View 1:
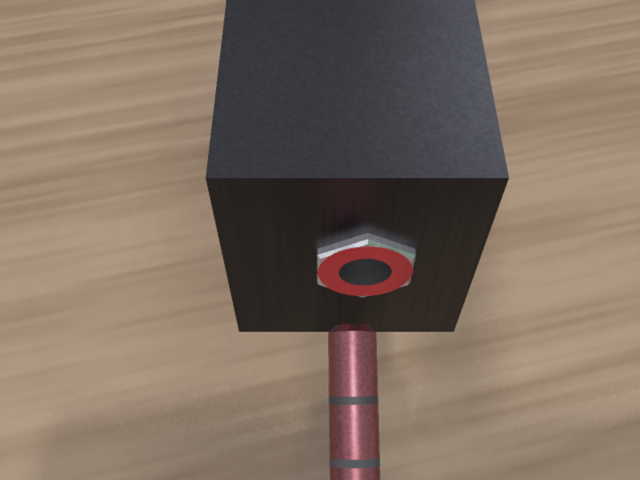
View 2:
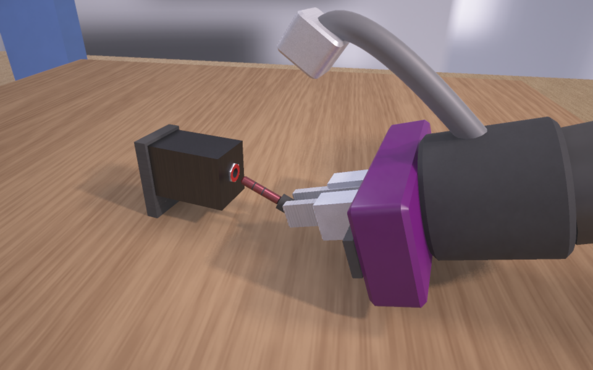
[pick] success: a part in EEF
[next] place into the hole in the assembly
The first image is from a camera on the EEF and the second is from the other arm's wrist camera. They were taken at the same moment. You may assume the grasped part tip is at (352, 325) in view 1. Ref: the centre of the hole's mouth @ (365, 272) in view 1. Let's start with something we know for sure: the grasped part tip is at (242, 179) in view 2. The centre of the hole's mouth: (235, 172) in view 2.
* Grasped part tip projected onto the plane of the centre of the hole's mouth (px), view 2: (234, 177)

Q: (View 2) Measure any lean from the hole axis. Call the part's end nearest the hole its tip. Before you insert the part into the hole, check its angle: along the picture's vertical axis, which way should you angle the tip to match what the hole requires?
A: Down

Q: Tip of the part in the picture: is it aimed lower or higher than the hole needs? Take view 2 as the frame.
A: higher
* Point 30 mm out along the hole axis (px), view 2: (275, 180)
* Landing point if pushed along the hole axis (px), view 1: (350, 283)
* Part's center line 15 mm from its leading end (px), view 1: (354, 444)
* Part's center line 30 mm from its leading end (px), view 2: (280, 200)

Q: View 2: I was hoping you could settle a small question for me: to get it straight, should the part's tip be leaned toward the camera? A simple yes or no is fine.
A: No
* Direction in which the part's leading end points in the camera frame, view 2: [-0.87, -0.49, 0.10]
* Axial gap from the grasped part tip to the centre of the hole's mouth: 6.4 mm
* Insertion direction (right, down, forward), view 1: [0.00, -0.83, 0.56]

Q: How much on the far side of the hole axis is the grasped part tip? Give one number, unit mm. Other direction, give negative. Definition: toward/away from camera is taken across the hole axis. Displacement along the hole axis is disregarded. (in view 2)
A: -0.1
